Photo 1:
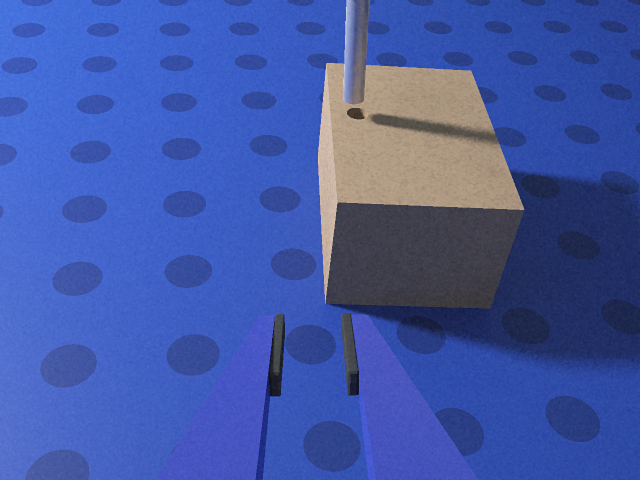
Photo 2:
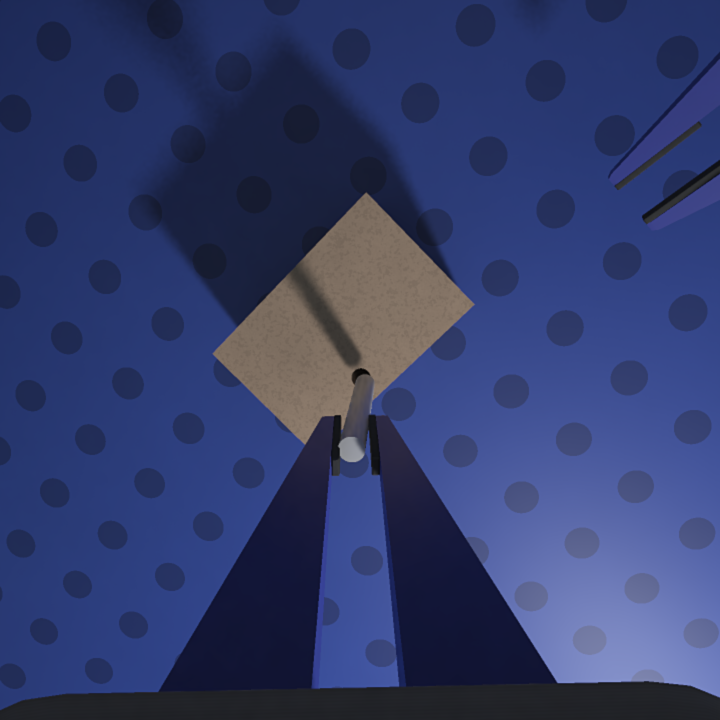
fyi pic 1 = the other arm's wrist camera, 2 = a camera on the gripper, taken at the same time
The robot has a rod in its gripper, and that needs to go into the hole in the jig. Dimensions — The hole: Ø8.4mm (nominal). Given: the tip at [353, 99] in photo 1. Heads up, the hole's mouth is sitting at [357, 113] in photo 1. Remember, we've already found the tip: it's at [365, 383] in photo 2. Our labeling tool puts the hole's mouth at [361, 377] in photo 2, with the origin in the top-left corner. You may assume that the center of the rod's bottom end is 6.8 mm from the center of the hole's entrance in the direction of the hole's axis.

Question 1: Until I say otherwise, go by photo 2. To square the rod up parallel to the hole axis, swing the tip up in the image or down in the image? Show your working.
Tip at [365, 383]
50 mm back along its center line: [356, 428]
If it were straight, that would be at [352, 417]
The difference has a component of 10.8 px down in the image
At about 2.98 px/mm, that's 10.8 / 2.98 = 3.6 mm
Its back end leans asin(3.6 / 50) = 4° that way, so its tip points up in the image
So: Down

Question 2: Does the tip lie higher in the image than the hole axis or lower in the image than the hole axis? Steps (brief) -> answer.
Tip at [365, 383], hole at [361, 377]
Gap along the axis ≈ 6.8 mm
Pushed straight in, it lands at [366, 380]
Its miss has a component of 2.4 px down in the image
Scale that way ≈ 2.28 px/mm
Offset = 2.4 / 2.28 = 1.1 mm
So: Lower
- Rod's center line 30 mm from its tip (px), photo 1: [357, 23]
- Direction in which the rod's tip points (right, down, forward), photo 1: [-0.01, 0.77, 0.64]
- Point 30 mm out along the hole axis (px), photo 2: [354, 394]
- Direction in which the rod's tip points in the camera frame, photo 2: [0.07, -0.24, 0.97]
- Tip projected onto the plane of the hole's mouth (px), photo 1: [351, 114]
